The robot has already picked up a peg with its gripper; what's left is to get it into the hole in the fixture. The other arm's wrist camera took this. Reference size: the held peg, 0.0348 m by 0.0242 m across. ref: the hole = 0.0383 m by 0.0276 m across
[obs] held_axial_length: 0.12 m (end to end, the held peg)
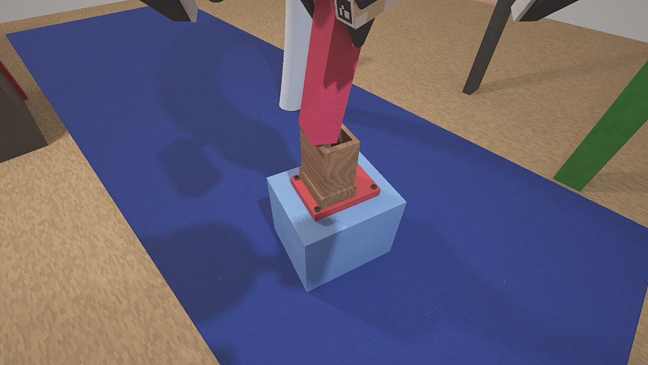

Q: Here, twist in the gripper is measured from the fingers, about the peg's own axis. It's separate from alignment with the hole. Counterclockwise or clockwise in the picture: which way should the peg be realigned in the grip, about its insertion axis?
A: counterclockwise
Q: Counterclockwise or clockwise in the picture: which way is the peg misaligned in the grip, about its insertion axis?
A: clockwise
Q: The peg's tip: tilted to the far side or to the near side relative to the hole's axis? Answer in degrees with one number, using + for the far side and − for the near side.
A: -2
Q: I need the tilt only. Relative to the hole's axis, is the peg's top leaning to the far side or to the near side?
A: Far side
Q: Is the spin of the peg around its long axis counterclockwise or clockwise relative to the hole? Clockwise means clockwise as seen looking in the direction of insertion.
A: Clockwise
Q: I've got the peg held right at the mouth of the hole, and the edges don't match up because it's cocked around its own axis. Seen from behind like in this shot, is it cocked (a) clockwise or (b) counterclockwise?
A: a
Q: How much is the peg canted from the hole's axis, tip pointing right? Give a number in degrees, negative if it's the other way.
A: -9
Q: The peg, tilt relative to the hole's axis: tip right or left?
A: Left
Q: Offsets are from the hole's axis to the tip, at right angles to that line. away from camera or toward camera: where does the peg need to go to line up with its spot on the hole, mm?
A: away from camera, 6 mm
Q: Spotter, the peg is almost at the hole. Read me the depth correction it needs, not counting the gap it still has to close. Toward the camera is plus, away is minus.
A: -6 mm
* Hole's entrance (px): (329, 132)
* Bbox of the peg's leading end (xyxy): [299, 122, 335, 145]
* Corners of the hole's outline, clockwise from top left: (306, 125), (332, 118), (352, 140), (325, 148)
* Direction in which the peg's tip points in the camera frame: [-0.17, 0.71, 0.68]
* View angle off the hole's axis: 54°
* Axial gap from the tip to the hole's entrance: 0.003 m
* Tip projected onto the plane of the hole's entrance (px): (317, 136)
